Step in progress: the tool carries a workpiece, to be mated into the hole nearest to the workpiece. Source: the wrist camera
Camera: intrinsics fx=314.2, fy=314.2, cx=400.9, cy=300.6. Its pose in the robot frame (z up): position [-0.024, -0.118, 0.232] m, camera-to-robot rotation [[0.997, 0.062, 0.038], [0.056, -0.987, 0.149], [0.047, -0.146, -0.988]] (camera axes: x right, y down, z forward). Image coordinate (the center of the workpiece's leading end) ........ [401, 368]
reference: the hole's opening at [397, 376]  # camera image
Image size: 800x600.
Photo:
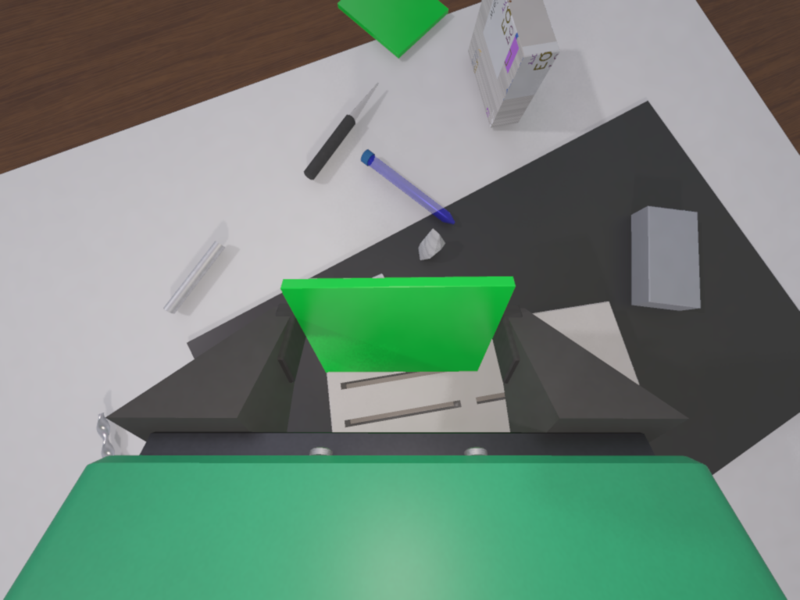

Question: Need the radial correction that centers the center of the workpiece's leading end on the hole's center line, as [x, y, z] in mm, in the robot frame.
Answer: [-1.0, -1.1, 0.1]

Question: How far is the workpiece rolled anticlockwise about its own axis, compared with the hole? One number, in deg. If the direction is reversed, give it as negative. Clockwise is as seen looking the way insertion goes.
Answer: -9.5

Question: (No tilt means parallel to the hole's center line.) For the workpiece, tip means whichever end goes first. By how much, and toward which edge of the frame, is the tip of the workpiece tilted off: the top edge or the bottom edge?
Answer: 18.8° toward the bottom edge

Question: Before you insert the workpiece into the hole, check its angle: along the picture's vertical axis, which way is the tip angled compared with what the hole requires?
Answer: Down

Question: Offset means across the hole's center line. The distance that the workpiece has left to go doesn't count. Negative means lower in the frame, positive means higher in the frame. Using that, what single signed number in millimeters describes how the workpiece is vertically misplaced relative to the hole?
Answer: +1.1 mm

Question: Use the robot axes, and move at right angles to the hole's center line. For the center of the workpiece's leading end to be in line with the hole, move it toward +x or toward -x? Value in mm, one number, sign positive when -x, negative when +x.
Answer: 1.0

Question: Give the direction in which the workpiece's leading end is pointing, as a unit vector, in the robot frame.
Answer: [0.09, -0.45, -0.89]

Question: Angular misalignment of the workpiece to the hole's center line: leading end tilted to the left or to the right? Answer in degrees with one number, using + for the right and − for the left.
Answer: 2.5

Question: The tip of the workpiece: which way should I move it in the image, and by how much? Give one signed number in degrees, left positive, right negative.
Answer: 2.5°
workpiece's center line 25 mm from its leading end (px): [400, 341]
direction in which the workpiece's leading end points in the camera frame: [0.02, 0.58, 0.81]
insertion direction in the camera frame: [-0.02, 0.29, 0.96]

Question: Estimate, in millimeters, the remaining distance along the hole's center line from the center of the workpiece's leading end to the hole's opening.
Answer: Can't tell exactly when looking along the axis: roughly 40 to 60 mm. A side view would help.
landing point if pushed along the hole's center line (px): [399, 374]
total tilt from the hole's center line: 19.0°
